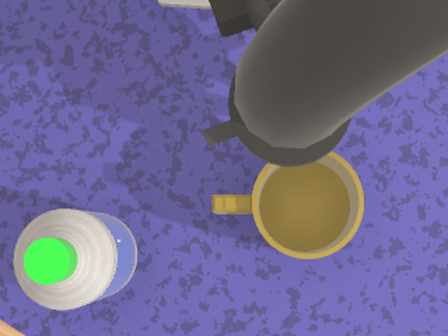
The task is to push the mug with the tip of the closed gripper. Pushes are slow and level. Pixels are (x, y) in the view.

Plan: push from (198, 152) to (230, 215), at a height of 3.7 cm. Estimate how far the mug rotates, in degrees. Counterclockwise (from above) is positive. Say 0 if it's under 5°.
21
